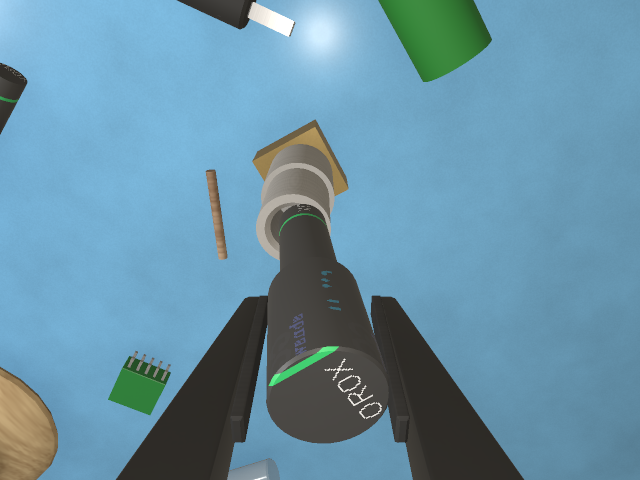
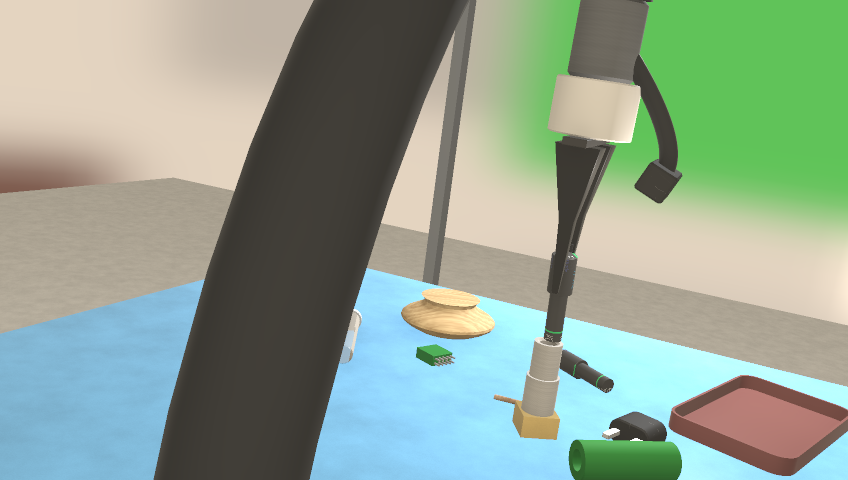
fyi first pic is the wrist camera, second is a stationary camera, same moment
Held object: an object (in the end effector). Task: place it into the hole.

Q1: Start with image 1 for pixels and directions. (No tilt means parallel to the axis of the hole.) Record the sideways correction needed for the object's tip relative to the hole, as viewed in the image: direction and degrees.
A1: Right, 6°

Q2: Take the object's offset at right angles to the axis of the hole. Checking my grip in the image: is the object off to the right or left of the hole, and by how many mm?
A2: Right, 2.7 mm

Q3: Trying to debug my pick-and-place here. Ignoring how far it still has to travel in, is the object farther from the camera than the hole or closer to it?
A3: Closer
